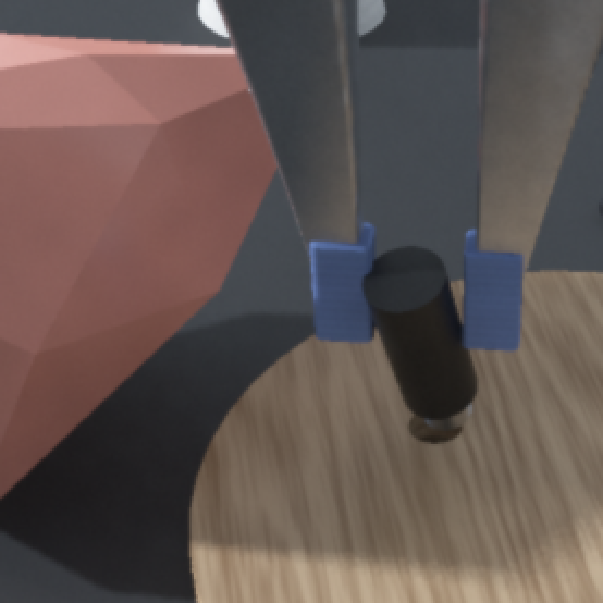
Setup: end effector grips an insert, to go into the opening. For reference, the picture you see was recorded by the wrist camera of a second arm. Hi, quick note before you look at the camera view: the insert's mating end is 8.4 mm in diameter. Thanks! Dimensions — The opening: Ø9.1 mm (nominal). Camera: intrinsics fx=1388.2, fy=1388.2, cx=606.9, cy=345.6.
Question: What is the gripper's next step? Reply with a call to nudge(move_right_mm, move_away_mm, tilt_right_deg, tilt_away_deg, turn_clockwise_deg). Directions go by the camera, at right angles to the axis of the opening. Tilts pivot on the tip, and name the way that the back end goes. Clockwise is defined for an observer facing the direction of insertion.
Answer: nudge(-2.0, -2.2, 11, 15, 0)
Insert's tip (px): (447, 411)
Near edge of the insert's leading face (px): (449, 430)
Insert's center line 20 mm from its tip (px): (424, 339)
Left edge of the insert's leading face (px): (424, 413)
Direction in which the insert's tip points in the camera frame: [0.09, 0.60, 0.80]
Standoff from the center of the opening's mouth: 1.4 mm
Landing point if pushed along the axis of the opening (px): (447, 417)
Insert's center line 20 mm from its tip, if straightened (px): (448, 314)
